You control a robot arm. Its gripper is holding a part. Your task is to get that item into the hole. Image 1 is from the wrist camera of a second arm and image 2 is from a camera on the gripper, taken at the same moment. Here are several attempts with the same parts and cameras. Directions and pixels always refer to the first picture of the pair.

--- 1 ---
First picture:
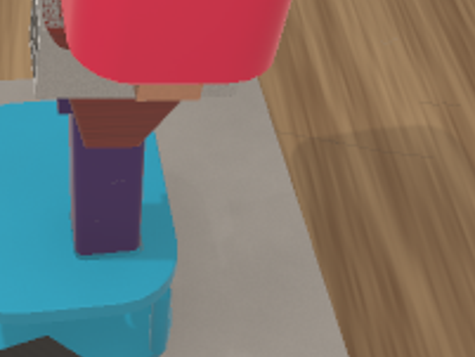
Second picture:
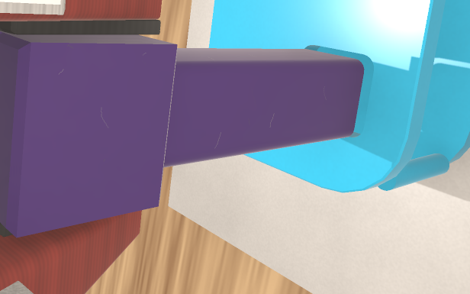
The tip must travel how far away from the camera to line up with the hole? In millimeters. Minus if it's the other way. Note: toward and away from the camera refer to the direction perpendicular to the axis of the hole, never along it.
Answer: 0.5
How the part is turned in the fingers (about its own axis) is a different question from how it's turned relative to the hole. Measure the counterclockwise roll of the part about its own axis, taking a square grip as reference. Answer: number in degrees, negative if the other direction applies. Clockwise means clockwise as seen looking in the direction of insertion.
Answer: -1
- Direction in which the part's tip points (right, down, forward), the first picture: [-0.03, 0.76, 0.65]

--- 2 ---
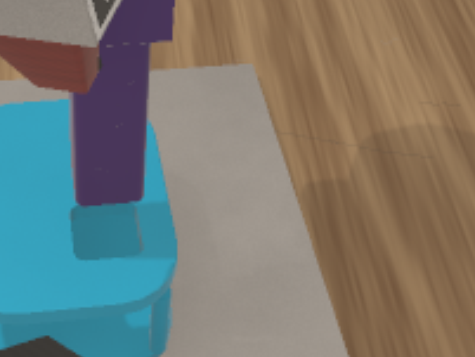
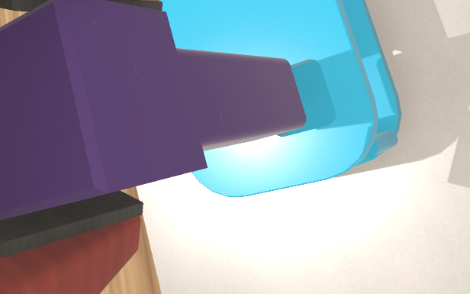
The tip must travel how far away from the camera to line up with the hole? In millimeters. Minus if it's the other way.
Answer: 0.0
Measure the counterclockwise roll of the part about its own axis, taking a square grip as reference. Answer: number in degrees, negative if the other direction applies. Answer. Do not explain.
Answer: 28
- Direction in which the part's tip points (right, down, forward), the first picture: [-0.03, 0.76, 0.65]

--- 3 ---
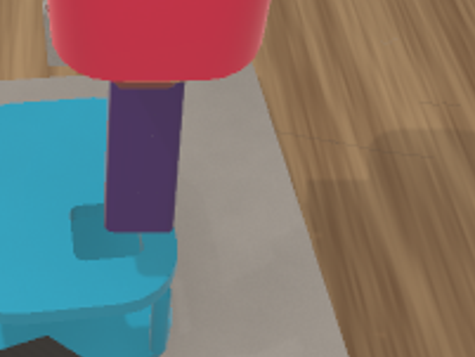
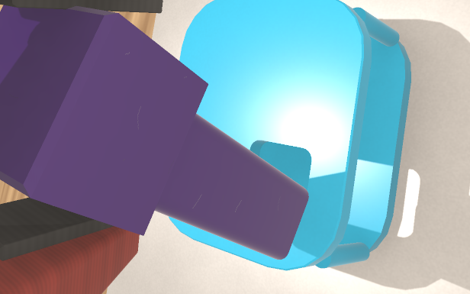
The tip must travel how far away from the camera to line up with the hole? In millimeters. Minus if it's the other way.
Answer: 5.7
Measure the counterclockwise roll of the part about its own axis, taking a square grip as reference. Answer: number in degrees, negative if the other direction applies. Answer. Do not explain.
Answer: -1
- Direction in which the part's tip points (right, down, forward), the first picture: [-0.05, 0.89, 0.45]
